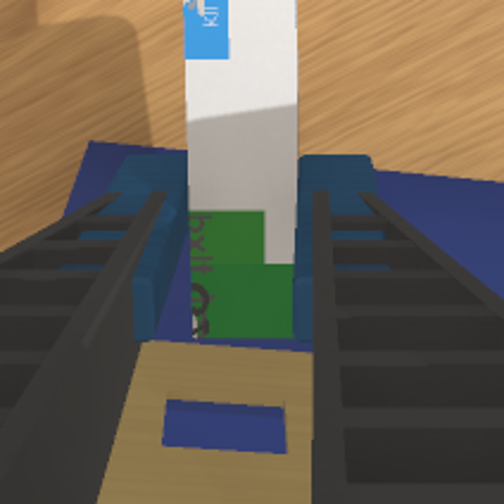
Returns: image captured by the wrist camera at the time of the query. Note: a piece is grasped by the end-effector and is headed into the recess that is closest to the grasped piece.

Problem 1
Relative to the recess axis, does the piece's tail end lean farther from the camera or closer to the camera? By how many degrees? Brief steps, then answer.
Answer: If it were straight, the piece would be seen about 56° from end-on
It's seen about 63° from end-on
Its tail end leans 63 - 56 = 7° farther from the camera, so its tip points closer to the camera
Final answer: Farther, 7°
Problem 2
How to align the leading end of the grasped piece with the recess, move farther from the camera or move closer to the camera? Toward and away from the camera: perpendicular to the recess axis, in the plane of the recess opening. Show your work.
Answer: Tip at [247, 325], recess at [226, 421]
Gap along the axis ≈ 17.7 mm
Pushed straight in, it lands at [232, 427]
Its miss has a component of 5.5 px closer to the camera
Scale that way ≈ 4.53 px/mm
Offset = 5.5 / 4.53 = 1.2 mm
Final answer: Farther
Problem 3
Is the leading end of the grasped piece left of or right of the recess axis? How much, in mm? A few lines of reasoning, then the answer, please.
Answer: Tip at [247, 325], recess at [226, 421]
Gap along the axis ≈ 17.7 mm
Pushed straight in, it lands at [232, 427]
Its miss has a component of 7.7 px right
Scale that way ≈ 6.72 px/mm
Offset = 7.7 / 6.72 = 1.1 mm
Final answer: Right, 1.1 mm
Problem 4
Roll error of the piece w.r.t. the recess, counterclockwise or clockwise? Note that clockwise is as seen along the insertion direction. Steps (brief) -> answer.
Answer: Across its tip, its midline runs from [199, 325] to [294, 325]
Matched to the recess, that would run from [199, 327] to [294, 323]
So it's rolled about 5° clockwise
Final answer: Clockwise
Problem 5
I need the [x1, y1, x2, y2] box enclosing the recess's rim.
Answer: [161, 390, 288, 454]
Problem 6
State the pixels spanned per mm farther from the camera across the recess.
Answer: 4.5
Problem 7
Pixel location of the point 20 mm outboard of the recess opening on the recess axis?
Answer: [241, 306]
